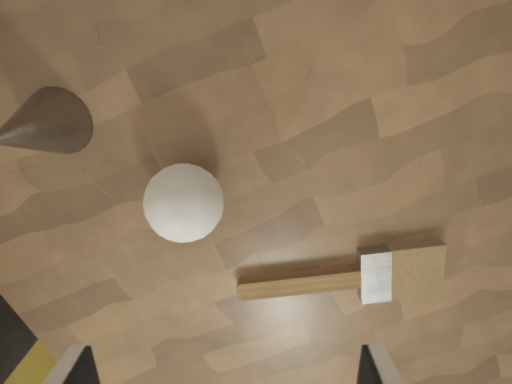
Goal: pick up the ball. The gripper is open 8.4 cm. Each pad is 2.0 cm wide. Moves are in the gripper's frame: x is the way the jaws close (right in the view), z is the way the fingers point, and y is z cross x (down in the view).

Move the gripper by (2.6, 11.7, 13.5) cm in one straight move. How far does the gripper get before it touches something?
All the way
